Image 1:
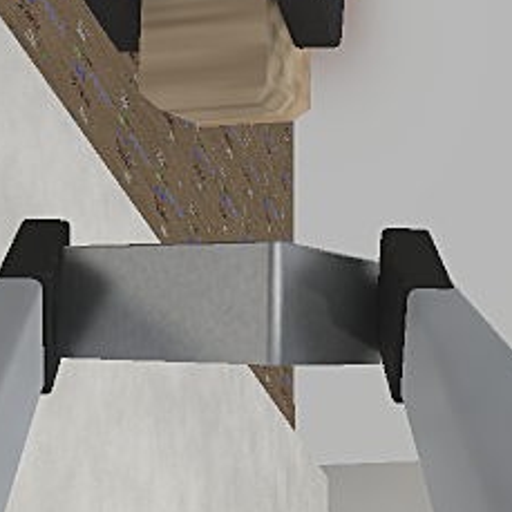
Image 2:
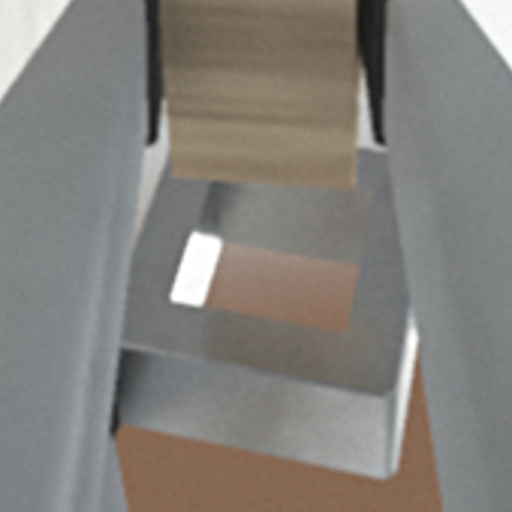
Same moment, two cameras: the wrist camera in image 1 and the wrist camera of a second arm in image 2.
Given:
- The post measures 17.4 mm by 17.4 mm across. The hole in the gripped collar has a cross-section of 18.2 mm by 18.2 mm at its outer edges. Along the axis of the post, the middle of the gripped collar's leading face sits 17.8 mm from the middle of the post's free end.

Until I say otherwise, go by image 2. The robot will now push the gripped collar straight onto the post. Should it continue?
Not yet. Turn the gripped collar 7° clockwise, as seen from its back end. Then slide it straight on.
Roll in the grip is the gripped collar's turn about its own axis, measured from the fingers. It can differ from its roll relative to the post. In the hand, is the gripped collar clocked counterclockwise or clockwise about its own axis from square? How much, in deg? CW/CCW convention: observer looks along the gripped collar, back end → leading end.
30° counterclockwise
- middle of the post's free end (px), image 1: (227, 115)
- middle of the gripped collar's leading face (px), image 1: (226, 254)
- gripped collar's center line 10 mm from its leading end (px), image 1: (224, 336)
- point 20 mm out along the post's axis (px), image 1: (224, 271)
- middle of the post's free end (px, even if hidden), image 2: (272, 127)
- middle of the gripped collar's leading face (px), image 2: (277, 242)
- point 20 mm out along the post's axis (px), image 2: (277, 258)
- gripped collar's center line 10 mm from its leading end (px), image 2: (279, 304)
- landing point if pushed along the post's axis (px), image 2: (272, 124)
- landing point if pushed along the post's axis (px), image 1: (228, 115)
